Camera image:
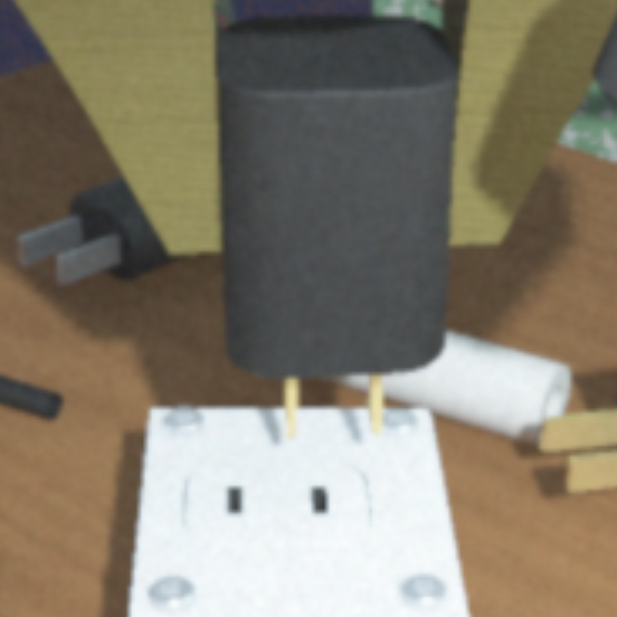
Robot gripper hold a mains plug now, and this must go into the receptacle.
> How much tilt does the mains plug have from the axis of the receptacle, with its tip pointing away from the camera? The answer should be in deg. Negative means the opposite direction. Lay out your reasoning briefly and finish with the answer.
Tip at x=333, y=426
50 mm back along its center line: x=334, y=126
If it were straight, that would be at x=345, y=118
The difference has a component of 7.4 px closer to the camera
At about 2.7 px/mm, that's 7.4 / 2.7 = 2.7 mm
Its back end leans asin(2.7 / 50) = 3° that way, so its tip points farther from the camera
Answer: 3
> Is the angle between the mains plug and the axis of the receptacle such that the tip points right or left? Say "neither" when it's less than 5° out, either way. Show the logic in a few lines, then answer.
Tip at x=333, y=426
50 mm back along its center line: x=334, y=126
If it were straight, that would be at x=345, y=118
The difference has a component of 11.2 px left
At about 7.31 px/mm, that's 11.2 / 7.31 = 1.5 mm
Its back end leans asin(1.5 / 50) = 2° that way, so its tip points right
Answer: neither
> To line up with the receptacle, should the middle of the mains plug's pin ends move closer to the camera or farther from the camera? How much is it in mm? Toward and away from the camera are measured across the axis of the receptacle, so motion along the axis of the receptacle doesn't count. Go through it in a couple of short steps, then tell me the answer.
Tip at x=333, y=426, receptacle at x=277, y=500
Gap along the axis ≈ 8.1 mm
Pushed straight in, it lands at x=331, y=470
Its miss has a component of 30.7 px farther from the camera
Scale that way ≈ 3.73 px/mm
Offset = 30.7 / 3.73 = 8.2 mm
Answer: 8.2 mm closer
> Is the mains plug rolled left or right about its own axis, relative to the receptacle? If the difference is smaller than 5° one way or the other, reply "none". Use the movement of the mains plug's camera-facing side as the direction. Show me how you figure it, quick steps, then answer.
Across its tip, its midline runs from x=286, y=428 to x=379, y=424
Matched to the receptacle, that would run from x=286, y=427 to x=379, y=425
So it's rolled about 2° right
Answer: none
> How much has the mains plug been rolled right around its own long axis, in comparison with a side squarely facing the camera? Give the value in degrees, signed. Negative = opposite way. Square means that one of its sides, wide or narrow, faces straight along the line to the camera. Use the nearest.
4
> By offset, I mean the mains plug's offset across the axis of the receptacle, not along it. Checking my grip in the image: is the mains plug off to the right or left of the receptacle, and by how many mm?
Right, 8.1 mm
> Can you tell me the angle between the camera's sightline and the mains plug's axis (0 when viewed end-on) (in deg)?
55
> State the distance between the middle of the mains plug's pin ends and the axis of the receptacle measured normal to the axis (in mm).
11.5
